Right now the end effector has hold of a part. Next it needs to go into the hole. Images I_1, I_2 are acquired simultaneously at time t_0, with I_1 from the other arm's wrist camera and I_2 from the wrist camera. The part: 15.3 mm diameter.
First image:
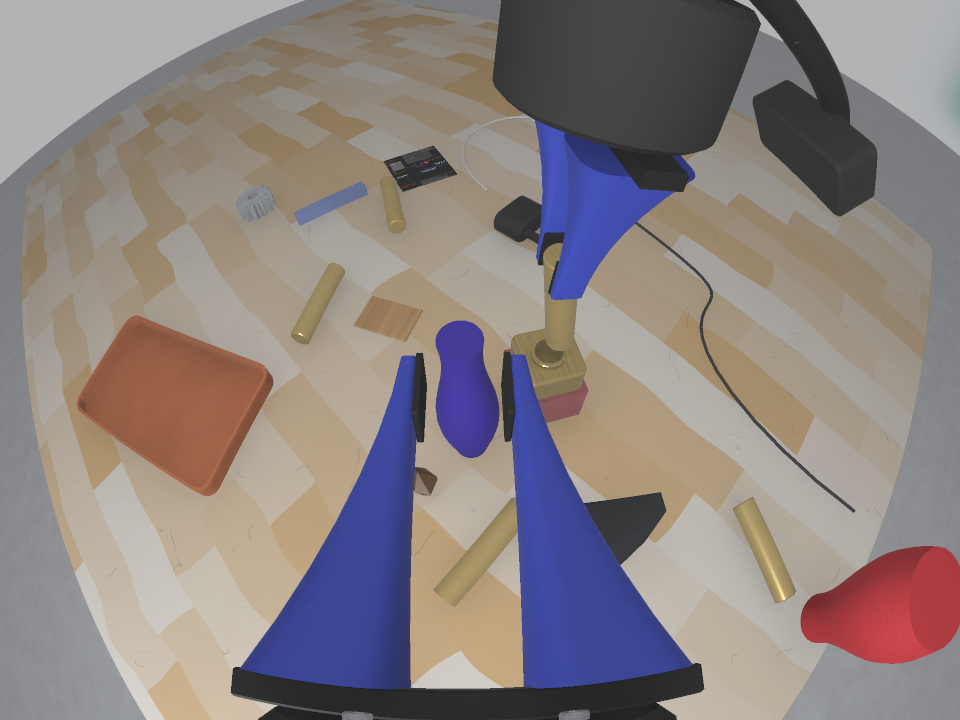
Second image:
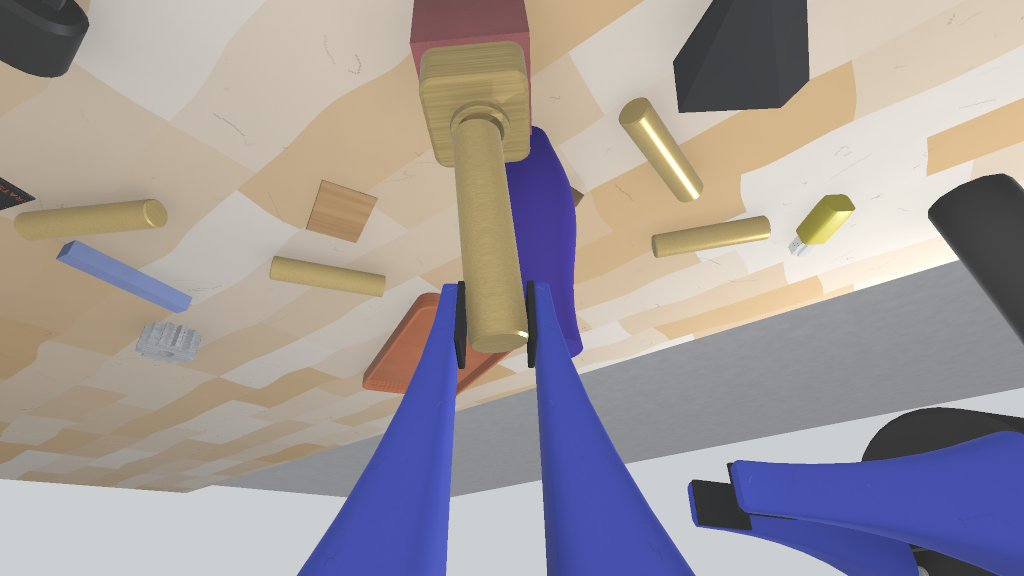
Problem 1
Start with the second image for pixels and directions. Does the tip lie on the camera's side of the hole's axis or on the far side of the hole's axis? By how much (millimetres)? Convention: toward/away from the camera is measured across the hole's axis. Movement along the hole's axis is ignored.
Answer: Camera's side, 5.3 mm
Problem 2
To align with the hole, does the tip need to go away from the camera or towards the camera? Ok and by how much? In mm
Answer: Away, 5.3 mm
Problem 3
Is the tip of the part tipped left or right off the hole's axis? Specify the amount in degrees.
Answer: Left, 3°
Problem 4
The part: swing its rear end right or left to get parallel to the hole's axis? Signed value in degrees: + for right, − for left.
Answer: -3
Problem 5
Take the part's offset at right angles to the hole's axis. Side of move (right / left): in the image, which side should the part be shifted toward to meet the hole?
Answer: Right
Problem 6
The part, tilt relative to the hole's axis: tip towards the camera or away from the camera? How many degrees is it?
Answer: Towards, 7°
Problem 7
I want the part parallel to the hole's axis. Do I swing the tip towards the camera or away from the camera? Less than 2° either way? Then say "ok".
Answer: Away
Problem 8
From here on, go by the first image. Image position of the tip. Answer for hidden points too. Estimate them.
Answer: (559, 339)
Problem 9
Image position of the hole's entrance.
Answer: (549, 351)
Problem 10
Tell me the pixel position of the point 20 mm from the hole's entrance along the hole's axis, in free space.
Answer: (553, 330)
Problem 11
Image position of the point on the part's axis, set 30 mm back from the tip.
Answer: (560, 308)
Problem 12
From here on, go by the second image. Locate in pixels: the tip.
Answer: (476, 136)
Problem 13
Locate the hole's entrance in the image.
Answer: (480, 133)
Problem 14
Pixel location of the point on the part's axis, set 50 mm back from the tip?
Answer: (491, 275)
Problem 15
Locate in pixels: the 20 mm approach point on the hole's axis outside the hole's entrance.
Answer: (482, 175)
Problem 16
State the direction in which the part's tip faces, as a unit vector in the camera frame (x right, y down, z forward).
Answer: [-0.12, -0.89, 0.43]
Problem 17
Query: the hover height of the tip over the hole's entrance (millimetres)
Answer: 8.2 mm
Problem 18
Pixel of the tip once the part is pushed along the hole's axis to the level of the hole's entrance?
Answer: (475, 119)
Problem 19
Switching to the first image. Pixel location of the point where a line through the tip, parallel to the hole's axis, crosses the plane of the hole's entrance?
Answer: (557, 347)
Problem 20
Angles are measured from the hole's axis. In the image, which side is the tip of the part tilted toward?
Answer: Right
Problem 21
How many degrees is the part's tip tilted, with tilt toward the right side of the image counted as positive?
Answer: 5°
